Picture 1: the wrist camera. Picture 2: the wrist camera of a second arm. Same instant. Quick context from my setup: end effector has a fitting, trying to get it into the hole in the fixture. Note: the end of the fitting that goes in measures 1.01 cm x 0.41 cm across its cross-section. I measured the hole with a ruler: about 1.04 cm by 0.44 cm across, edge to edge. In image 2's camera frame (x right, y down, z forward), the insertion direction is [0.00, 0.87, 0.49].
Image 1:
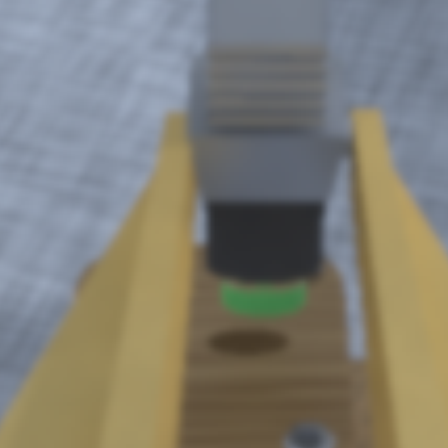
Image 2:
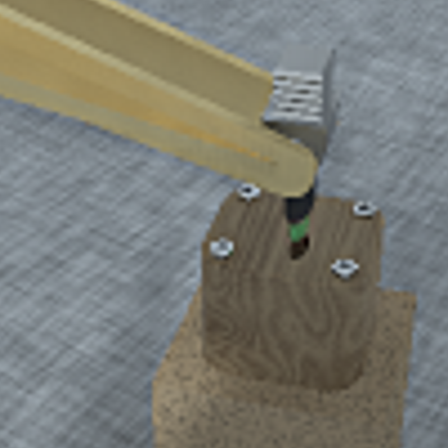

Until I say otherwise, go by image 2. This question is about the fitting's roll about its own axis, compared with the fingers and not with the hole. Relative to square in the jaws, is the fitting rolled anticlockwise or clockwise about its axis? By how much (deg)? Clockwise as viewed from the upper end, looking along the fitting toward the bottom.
0.0 degrees
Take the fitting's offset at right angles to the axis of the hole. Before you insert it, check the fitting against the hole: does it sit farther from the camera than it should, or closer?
Closer
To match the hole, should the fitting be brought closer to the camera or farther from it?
Farther
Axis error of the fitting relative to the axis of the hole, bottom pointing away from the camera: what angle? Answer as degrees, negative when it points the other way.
+0.8
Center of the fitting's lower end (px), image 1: (263, 304)
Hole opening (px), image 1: (248, 341)
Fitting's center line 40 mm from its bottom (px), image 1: (267, 40)
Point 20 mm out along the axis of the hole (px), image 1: (246, 222)
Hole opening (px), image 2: (299, 246)
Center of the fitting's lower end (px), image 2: (298, 228)
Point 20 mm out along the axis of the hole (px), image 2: (301, 173)
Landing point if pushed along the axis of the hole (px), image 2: (297, 251)
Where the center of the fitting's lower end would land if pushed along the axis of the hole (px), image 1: (263, 340)
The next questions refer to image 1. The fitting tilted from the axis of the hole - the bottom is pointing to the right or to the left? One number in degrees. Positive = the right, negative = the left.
-0.8
